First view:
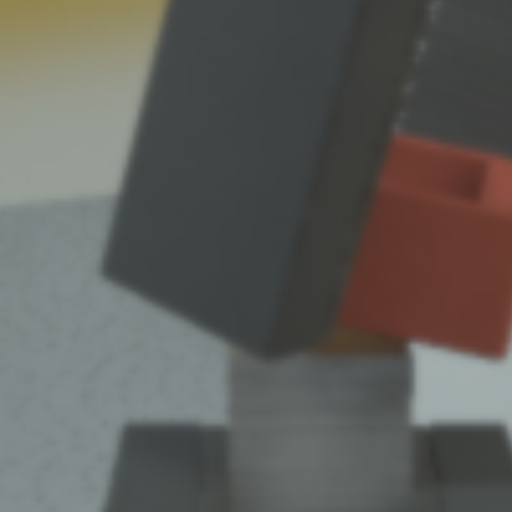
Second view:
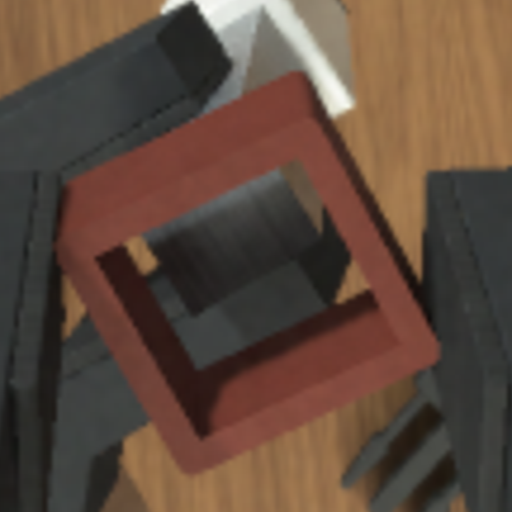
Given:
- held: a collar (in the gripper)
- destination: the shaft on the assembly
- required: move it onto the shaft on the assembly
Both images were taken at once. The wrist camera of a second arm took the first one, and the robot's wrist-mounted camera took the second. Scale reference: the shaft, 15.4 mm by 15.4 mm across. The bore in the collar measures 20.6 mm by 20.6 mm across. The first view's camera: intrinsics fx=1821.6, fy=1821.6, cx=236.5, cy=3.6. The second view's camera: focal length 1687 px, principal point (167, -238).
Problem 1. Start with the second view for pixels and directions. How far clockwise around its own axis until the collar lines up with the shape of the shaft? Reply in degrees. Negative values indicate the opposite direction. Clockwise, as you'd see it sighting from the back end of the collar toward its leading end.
-6
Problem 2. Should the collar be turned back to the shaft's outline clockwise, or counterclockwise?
counterclockwise
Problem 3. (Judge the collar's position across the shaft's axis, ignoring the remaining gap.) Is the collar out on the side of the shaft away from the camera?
Yes
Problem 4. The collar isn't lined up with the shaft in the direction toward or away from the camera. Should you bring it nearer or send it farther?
Nearer
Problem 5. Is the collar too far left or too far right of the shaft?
right
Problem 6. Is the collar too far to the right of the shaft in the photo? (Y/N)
Y
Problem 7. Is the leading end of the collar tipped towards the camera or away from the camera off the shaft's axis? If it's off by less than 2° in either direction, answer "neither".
towards
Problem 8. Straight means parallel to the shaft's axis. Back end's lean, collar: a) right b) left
a
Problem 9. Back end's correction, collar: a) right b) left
b
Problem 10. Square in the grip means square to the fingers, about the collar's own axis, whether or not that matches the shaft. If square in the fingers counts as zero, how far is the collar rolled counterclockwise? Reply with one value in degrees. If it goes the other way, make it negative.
27
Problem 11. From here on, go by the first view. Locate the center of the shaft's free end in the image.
(316, 331)
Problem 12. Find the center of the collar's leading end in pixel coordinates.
(348, 285)
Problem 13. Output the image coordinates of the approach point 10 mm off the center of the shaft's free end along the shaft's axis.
(316, 217)
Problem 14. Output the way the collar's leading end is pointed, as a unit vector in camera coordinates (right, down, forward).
[-0.20, 0.97, 0.12]
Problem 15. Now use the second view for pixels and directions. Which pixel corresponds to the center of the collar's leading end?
(242, 240)
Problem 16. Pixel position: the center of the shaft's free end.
(215, 212)
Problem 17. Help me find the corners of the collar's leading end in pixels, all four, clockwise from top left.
(56, 186), (303, 64), (426, 292), (184, 408)
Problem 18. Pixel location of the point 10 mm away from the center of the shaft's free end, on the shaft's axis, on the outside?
(209, 242)
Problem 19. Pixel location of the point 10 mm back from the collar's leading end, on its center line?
(247, 292)
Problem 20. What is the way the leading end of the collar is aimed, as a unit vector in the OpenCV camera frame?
[0.00, -0.20, 0.98]
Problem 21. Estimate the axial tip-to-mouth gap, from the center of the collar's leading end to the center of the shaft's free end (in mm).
3.7 mm
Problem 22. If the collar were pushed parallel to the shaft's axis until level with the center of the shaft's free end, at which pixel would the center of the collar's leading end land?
(244, 229)
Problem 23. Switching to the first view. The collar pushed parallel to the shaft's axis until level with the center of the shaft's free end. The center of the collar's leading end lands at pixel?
(348, 326)
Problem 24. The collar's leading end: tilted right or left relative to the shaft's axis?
left
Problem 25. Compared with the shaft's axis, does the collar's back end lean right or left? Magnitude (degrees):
right, 12°
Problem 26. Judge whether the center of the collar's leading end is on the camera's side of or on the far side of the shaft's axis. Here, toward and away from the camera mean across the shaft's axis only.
far side
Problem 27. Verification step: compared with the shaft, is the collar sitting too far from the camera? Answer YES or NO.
YES
